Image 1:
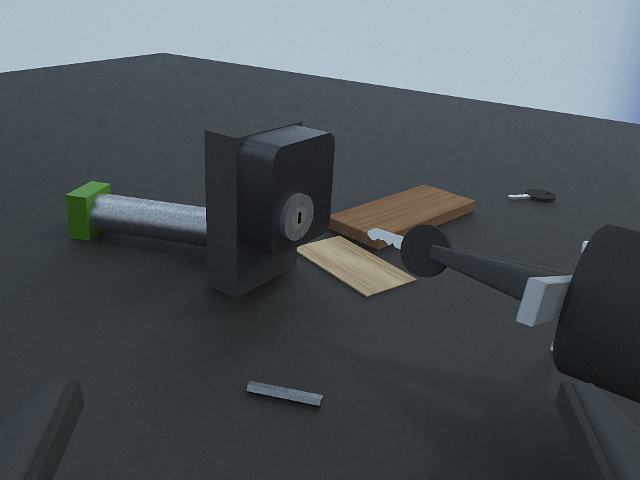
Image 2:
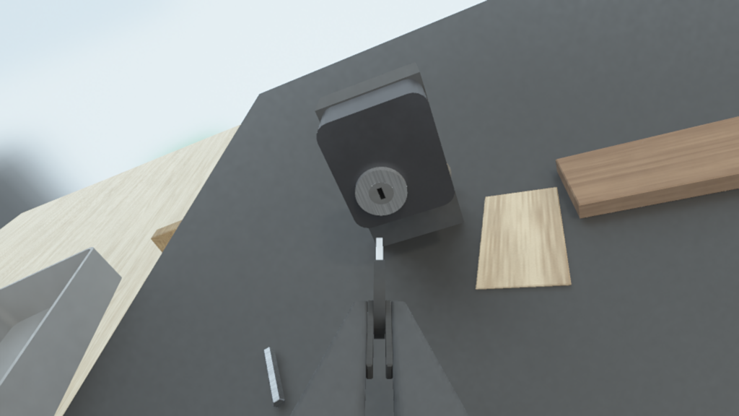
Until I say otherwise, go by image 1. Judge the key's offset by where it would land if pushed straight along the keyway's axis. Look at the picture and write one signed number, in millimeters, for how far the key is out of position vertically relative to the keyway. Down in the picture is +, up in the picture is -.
-4 mm
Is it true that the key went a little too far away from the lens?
No
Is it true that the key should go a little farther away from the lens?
Yes
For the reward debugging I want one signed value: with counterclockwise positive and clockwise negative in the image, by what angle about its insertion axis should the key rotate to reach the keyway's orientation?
19.9°
